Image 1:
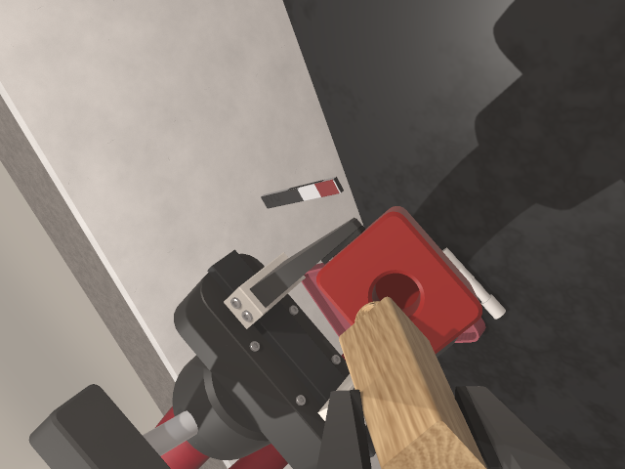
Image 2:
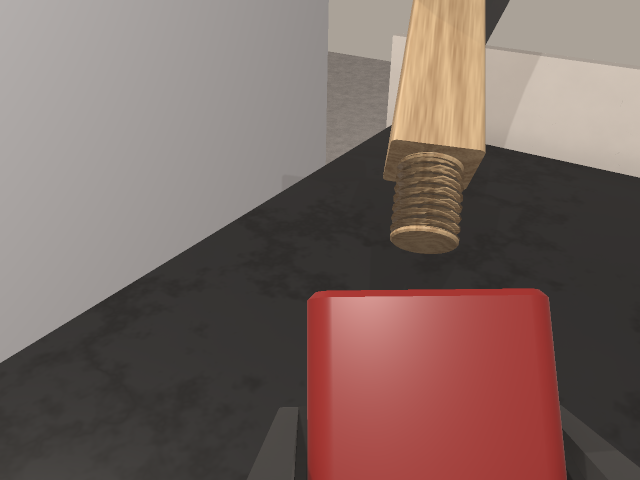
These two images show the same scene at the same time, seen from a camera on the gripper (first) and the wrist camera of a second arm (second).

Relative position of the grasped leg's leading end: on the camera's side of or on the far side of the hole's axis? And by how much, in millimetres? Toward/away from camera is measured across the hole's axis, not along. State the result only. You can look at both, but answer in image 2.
8.5 mm to the camera's side

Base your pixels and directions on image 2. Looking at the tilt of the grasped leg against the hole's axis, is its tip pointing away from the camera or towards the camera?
towards

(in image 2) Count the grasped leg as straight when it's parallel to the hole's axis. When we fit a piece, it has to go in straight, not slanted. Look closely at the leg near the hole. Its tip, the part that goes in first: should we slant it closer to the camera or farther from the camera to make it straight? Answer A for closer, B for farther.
B

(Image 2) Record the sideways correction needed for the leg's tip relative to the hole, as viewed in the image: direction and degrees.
Right, 8°
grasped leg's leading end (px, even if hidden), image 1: [377, 322]
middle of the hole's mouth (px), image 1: [396, 297]
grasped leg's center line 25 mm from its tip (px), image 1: [386, 347]
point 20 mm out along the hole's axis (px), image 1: [393, 310]
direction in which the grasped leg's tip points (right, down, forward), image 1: [-0.01, -0.14, 0.99]
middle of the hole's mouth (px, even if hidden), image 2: [416, 301]
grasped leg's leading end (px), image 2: [423, 242]
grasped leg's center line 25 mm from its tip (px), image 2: [432, 145]
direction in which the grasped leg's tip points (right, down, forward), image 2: [-0.14, 0.93, -0.33]
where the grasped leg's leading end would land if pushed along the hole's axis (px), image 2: [426, 296]
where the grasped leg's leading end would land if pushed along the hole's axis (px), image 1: [379, 314]

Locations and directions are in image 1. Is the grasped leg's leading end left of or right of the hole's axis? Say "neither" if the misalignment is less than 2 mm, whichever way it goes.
left

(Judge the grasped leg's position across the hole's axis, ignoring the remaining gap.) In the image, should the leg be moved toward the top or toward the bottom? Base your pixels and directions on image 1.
Top
